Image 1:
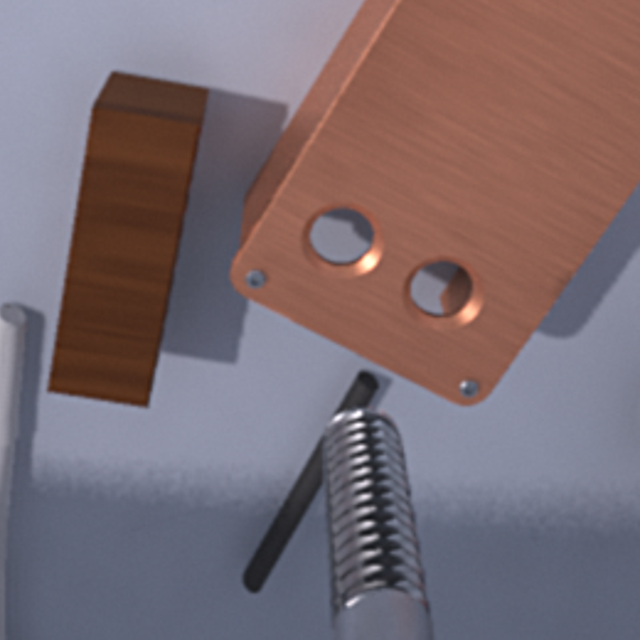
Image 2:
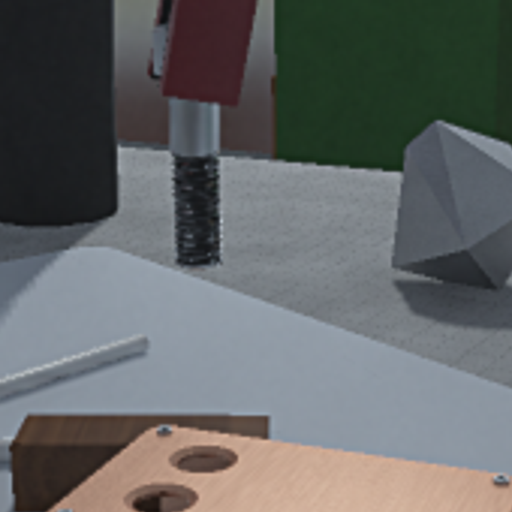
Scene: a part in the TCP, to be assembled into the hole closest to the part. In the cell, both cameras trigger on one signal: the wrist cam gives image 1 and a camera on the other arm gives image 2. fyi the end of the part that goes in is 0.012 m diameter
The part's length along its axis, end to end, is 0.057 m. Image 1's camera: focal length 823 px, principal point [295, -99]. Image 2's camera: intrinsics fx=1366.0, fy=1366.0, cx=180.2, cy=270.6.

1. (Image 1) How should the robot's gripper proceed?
It's lined up and straight, so push it straight in.
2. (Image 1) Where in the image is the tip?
[361, 438]
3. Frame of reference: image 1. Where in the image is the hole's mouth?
[342, 240]
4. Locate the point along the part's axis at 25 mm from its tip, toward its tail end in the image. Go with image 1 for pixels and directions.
[380, 612]
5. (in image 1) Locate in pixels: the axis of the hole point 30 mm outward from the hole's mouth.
[353, 342]
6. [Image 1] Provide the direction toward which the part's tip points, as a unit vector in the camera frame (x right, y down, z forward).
[-0.01, -0.18, 0.98]
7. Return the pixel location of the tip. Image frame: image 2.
[198, 263]
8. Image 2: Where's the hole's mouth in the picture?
[203, 458]
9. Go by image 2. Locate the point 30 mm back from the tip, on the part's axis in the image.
[195, 139]
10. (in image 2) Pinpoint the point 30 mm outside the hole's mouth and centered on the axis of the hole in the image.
[200, 344]
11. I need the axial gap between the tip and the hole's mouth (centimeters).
5.06 cm
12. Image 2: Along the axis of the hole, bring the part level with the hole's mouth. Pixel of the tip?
[204, 458]
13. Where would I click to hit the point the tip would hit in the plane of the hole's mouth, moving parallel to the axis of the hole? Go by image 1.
[340, 239]
